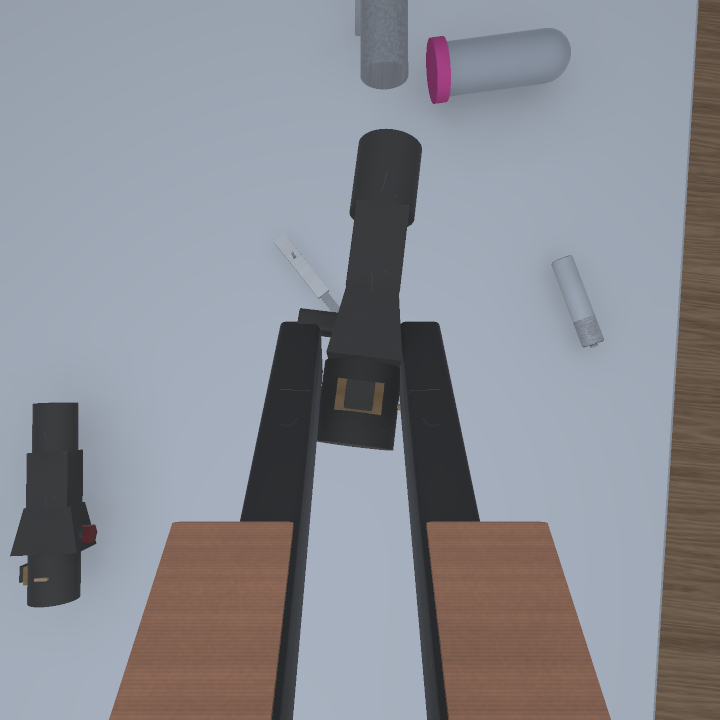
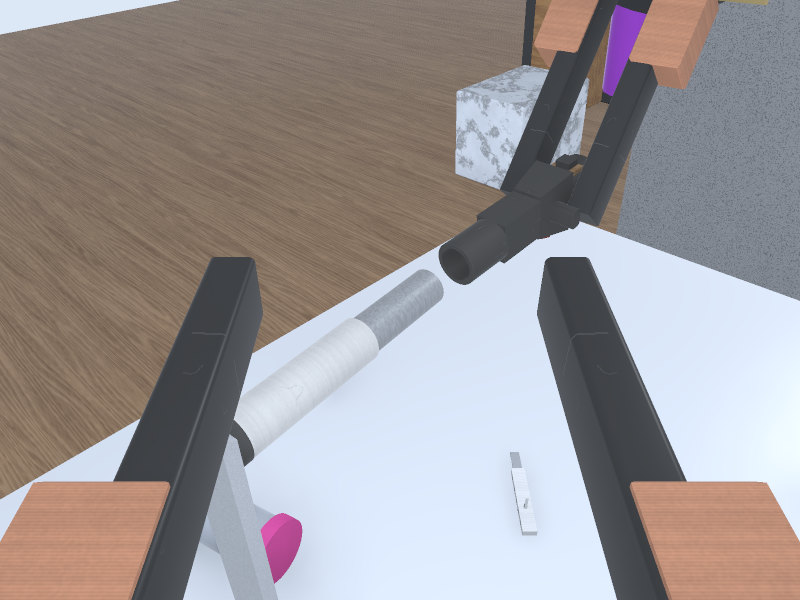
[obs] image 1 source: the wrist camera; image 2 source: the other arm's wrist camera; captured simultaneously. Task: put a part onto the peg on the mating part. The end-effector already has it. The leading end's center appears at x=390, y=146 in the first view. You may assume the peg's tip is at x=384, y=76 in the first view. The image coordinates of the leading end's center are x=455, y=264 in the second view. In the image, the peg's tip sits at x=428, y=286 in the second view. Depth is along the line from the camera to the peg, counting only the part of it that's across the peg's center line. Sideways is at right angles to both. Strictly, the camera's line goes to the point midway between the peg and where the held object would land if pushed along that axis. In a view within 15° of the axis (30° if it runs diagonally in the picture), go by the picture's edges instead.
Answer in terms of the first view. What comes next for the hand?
Swing the part's back end 6.7 degrees right and 5.5 degrees away from the camera, pivoting on its leading end. Shift the part 1.6 mm left and 1.9 mm towards the camera. Then slide it straight on.
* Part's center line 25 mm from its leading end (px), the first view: x=380, y=227
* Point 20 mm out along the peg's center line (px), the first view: x=384, y=142
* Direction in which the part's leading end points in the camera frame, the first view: [0.12, -0.98, 0.18]
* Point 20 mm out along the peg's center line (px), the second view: x=458, y=262
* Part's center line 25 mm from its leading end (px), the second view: x=495, y=235
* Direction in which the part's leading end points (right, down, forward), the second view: [-0.70, 0.50, -0.51]
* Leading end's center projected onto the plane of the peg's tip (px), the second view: x=424, y=288
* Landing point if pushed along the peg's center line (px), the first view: x=389, y=79
